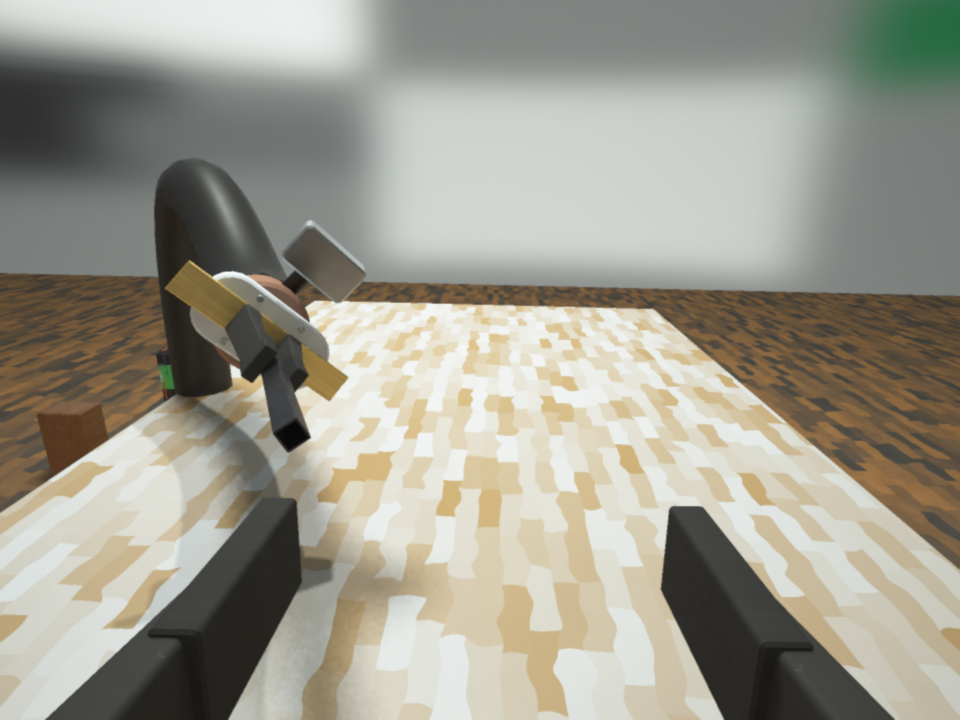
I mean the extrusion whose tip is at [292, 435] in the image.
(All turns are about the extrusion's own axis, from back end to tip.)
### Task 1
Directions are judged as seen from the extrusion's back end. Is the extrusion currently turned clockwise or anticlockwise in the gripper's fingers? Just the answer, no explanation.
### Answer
anticlockwise
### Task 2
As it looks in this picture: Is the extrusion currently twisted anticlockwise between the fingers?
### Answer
no
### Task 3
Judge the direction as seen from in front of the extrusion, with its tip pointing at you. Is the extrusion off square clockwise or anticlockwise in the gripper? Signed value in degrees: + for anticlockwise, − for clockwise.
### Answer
-19
